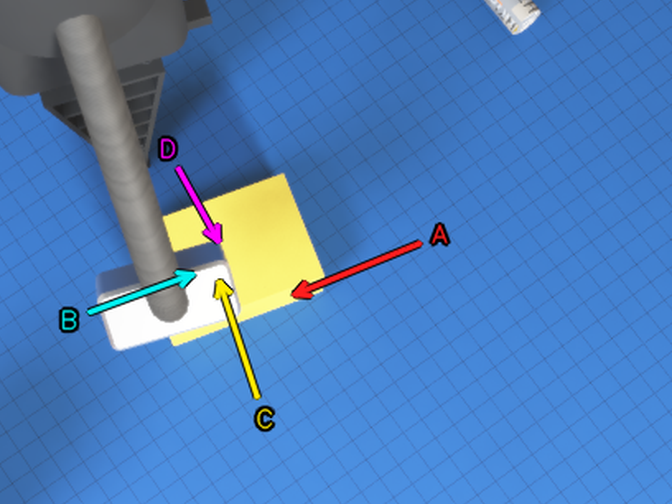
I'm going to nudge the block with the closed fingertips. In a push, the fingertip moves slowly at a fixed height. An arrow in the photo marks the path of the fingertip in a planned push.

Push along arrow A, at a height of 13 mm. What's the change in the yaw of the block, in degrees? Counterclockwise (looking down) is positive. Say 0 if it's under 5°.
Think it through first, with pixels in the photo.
The push goes from (419, 243) to (295, 294).
In the photo, it goes mostly left.
The center of mass is at (228, 260).
The push's line passes below the center of mass.
Pushing left, below the center of mass, turns it clockwise.
Answer: -14
